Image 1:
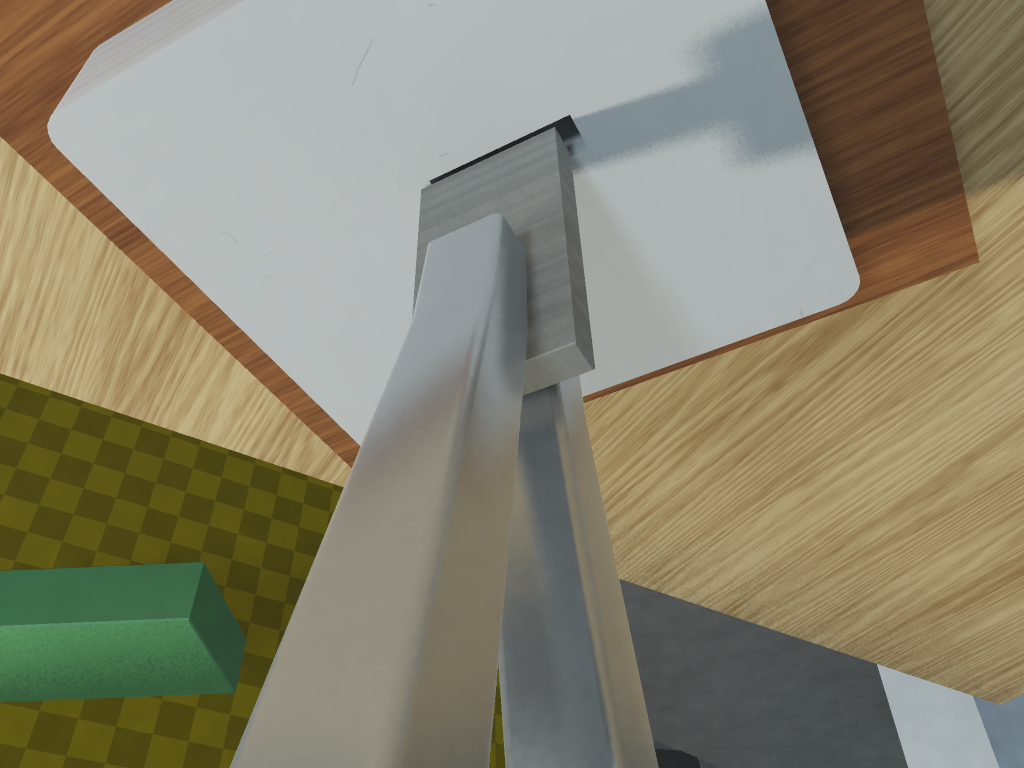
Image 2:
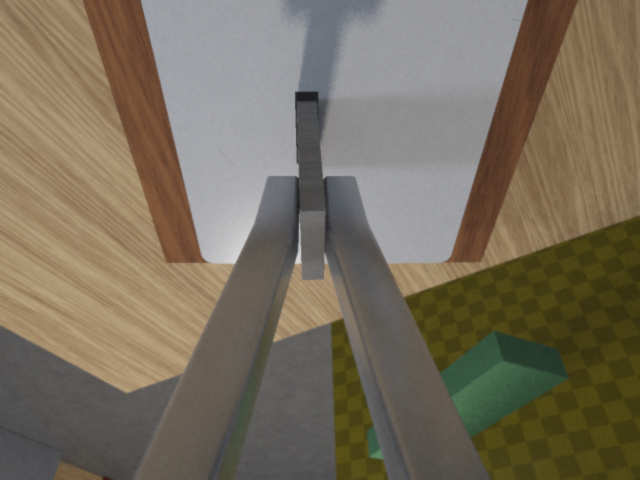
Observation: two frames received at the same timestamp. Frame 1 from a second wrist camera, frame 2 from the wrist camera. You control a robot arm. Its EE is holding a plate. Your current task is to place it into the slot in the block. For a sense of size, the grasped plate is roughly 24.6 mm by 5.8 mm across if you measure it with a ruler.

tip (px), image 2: (306, 136)
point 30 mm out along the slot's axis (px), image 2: (306, 193)
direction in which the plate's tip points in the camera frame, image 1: [-0.03, -0.74, 0.67]

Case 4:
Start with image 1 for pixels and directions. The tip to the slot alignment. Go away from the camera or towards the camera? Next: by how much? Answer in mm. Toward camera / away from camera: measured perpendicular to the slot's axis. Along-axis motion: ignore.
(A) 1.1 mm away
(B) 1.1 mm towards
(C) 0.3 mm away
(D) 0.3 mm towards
B
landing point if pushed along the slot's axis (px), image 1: (494, 170)
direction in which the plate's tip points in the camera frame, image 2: [-0.05, -0.72, 0.70]

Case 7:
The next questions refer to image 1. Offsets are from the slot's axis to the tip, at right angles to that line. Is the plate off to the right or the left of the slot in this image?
The left

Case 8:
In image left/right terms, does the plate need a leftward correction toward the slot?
No
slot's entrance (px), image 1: (507, 164)
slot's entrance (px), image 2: (307, 129)
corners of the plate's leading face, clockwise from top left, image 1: (421, 188), (554, 126), (570, 153), (439, 213)
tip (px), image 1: (494, 171)
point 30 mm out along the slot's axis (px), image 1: (508, 284)
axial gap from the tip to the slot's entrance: 0.3 mm
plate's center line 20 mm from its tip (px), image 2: (309, 177)
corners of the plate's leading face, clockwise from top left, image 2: (296, 101), (316, 100), (315, 168), (298, 168)
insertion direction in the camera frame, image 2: [-0.01, -0.72, 0.70]
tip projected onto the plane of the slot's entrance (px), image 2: (306, 136)
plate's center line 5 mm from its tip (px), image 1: (495, 189)
